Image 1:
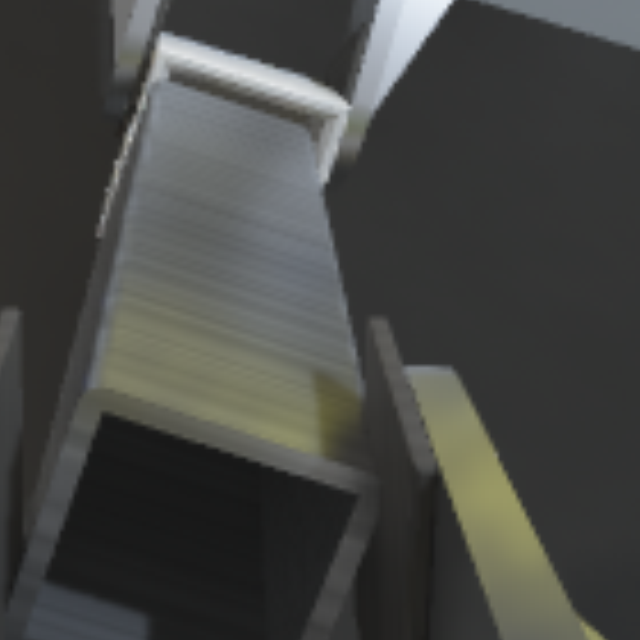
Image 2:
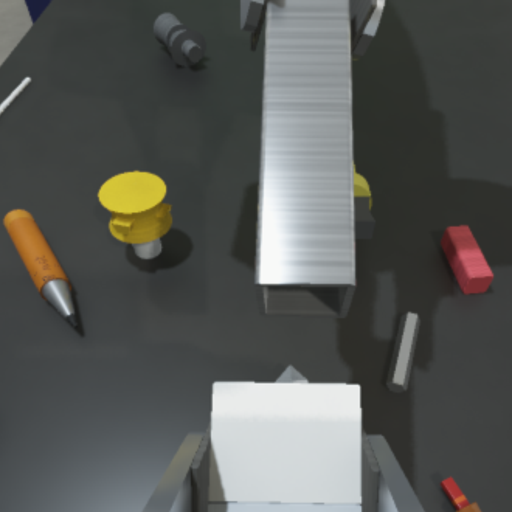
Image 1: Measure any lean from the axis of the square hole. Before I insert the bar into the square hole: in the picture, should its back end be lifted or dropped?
Lifted
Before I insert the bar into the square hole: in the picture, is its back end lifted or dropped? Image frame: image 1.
Dropped
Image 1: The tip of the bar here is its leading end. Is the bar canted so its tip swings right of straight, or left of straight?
Right
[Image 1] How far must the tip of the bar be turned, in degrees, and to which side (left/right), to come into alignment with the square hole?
2.4 degrees, left
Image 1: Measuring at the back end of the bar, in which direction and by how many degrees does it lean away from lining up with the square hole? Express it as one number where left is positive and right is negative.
+2.4°
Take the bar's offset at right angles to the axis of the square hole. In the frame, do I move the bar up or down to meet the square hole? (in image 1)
down
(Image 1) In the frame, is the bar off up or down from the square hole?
up
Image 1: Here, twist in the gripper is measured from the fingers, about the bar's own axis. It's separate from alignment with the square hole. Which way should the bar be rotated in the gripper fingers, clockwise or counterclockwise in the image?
Counterclockwise
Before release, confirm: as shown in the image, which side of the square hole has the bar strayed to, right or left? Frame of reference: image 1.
Left
